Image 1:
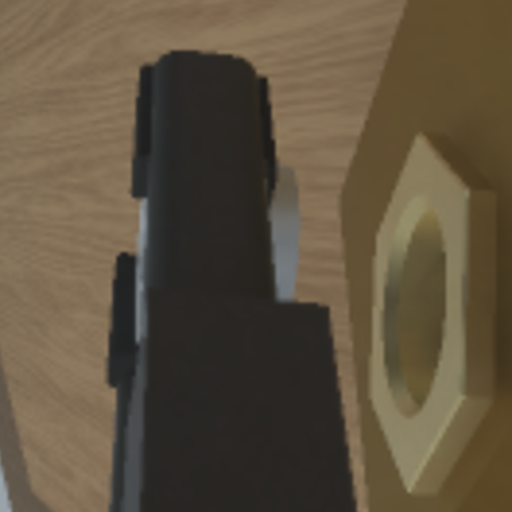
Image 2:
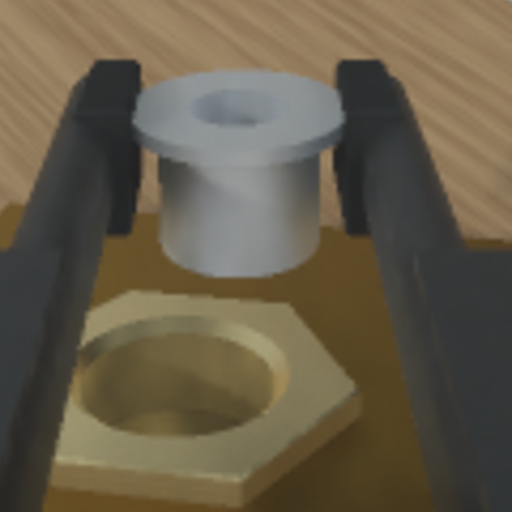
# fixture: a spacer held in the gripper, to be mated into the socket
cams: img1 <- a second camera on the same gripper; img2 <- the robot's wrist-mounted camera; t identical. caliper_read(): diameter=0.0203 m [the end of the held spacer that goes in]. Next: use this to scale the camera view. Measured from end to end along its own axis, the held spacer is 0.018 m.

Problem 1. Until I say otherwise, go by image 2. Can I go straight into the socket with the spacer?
No. Shift the spacer 8.2 mm left. Then push it straight in.
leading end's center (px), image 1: (283, 244)
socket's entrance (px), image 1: (411, 304)
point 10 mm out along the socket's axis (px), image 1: (338, 297)
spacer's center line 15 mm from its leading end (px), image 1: (168, 236)
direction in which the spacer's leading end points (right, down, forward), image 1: [0.99, 0.08, 0.09]
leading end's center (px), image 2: (240, 238)
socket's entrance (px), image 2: (177, 371)
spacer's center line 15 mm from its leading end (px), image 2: (238, 130)
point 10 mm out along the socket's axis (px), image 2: (177, 302)
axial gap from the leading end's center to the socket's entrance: 18.9 mm
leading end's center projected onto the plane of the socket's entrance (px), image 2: (240, 370)
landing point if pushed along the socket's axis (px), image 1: (426, 258)
